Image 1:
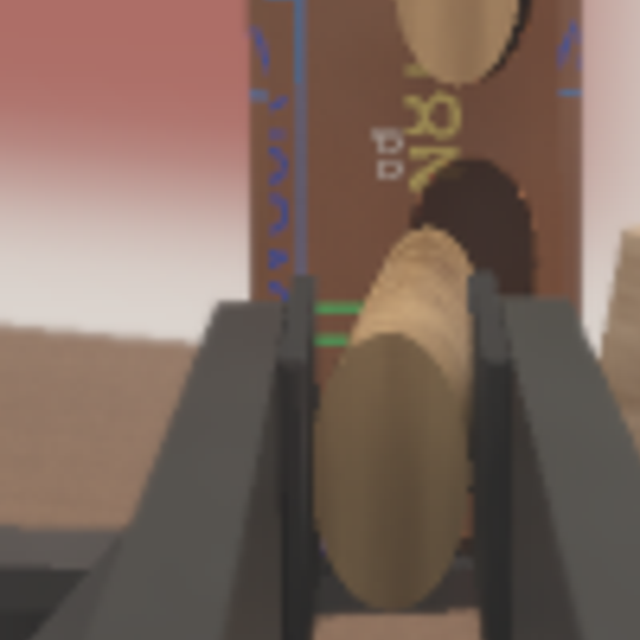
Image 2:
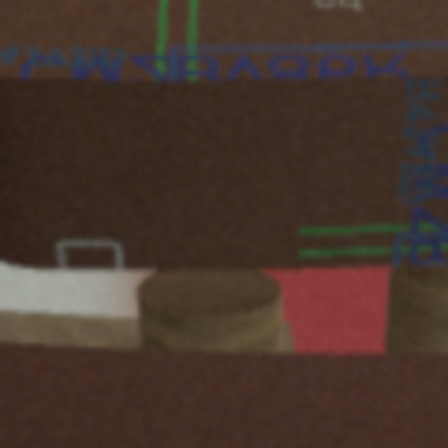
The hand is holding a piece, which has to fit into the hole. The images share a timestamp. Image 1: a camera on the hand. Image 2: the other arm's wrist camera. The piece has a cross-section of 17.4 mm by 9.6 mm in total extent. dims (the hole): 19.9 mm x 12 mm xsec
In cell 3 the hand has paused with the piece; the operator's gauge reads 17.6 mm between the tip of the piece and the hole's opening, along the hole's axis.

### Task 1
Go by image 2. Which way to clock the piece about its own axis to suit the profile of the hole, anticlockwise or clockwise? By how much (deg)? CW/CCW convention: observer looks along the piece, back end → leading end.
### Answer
0°
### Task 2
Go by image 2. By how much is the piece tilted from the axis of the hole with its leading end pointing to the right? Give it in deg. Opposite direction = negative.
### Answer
0
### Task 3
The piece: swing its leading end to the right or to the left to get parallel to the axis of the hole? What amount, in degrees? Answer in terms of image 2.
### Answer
0°
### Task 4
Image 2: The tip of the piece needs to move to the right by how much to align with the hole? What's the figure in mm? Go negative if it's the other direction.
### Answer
4
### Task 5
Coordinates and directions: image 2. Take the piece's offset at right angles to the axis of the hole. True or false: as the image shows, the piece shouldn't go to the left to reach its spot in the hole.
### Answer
True
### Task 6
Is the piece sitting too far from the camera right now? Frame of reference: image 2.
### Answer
No
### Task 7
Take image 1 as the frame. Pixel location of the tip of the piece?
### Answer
(427, 327)
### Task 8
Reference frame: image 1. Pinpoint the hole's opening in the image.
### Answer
(471, 263)
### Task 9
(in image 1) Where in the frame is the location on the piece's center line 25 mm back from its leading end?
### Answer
(415, 373)
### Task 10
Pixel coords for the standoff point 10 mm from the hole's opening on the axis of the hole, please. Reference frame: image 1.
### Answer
(469, 276)
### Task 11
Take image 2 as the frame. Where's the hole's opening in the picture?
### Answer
(236, 159)
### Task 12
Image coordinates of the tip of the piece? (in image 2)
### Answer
(208, 290)
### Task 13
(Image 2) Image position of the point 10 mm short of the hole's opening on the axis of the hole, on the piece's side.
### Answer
(237, 224)
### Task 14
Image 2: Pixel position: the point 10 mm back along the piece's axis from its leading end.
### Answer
(210, 346)
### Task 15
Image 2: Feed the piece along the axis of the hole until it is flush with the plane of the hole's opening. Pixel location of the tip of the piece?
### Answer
(205, 178)
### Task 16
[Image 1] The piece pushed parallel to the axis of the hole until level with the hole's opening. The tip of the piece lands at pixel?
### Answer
(435, 301)
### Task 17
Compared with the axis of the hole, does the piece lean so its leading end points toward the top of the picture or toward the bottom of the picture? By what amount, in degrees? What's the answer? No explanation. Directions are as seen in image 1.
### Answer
0°
